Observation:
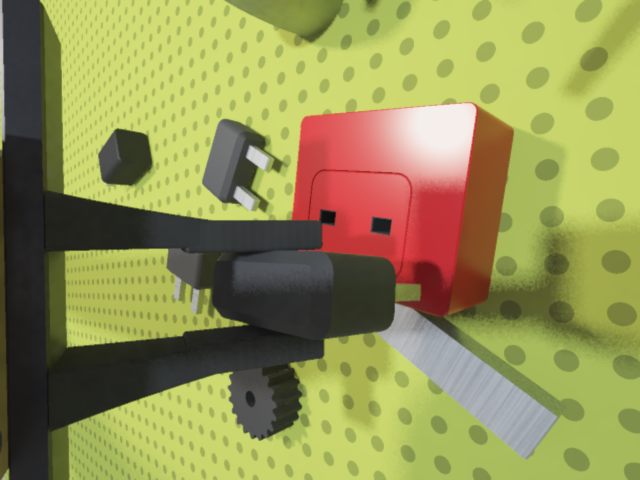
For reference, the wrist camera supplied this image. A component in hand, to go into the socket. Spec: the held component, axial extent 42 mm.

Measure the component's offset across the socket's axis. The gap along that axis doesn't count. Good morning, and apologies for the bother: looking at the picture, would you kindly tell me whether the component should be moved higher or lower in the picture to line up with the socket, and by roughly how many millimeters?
Higher, by 20.6 mm
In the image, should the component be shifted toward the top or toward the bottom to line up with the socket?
Toward the top
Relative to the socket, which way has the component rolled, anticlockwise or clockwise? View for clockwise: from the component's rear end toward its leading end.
Anticlockwise
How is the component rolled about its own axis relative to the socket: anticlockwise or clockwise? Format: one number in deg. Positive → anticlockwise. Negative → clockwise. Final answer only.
10
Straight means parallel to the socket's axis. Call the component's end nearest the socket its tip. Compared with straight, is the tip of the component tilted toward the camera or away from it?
The tip is tilted 2° toward the camera.
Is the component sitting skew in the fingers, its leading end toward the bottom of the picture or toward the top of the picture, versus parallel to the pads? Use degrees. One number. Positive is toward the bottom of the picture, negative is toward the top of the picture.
6
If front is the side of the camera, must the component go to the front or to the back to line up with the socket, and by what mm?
To the back, 13.1 mm.
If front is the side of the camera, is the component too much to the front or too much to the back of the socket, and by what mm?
Too much to the front, 13.1 mm.
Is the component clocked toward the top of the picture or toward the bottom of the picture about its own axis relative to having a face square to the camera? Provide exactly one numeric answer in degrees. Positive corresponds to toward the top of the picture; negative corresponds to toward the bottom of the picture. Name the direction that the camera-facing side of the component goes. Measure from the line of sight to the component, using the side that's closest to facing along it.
-4
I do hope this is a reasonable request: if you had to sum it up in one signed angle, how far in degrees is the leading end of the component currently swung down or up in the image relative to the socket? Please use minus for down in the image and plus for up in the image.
-6°
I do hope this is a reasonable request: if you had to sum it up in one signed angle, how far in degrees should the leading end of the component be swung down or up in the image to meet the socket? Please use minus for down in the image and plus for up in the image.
+6°
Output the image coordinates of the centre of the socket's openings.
(352,221)
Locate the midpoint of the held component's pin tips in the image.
(377,288)
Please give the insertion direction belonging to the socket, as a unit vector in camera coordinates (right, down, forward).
[0.68, -0.01, 0.73]
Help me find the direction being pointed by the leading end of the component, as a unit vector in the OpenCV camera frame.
[0.71, 0.08, 0.70]
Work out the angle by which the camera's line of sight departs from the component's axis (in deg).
37°
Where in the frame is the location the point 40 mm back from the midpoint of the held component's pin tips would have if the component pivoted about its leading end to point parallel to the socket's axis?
(267,308)
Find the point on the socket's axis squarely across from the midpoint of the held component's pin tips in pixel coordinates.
(337,220)
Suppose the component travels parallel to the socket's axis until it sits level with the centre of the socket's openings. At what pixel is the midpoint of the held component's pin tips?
(391,285)
